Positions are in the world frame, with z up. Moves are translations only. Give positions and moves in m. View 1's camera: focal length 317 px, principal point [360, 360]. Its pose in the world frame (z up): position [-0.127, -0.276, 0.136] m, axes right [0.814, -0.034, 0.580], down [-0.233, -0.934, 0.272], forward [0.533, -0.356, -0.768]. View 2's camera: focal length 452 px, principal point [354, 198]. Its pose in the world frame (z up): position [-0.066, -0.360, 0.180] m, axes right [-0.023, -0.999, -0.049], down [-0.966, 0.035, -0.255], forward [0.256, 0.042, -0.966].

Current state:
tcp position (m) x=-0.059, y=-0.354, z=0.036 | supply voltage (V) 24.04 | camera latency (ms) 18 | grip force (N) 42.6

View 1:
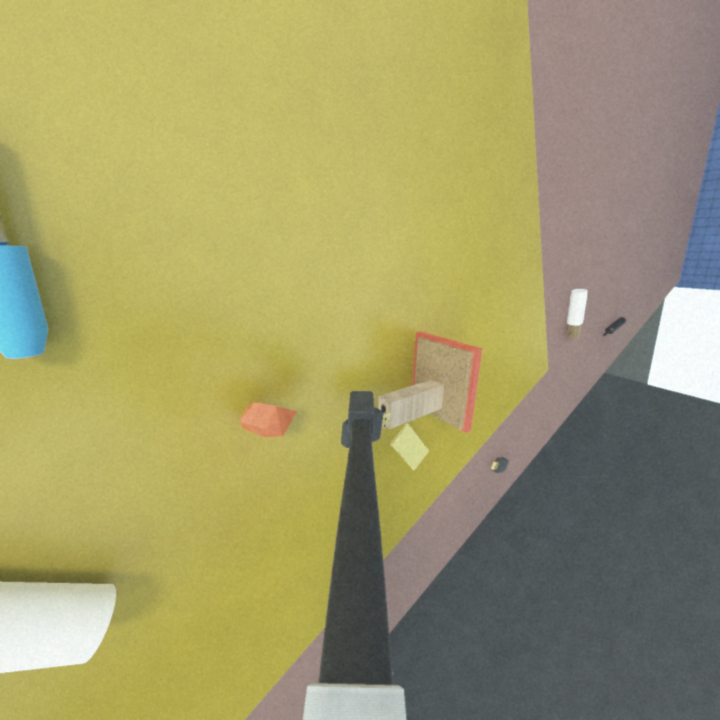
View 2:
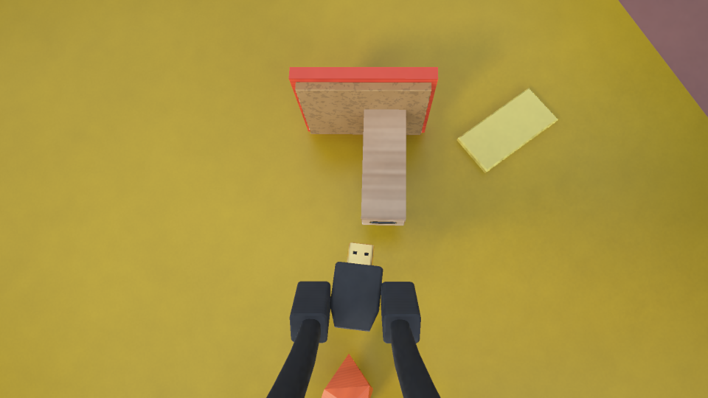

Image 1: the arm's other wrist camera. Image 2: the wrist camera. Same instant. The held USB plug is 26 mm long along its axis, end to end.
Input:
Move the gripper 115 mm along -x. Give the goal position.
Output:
x=-0.174, y=-0.354, z=0.036

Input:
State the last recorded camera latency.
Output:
18 ms
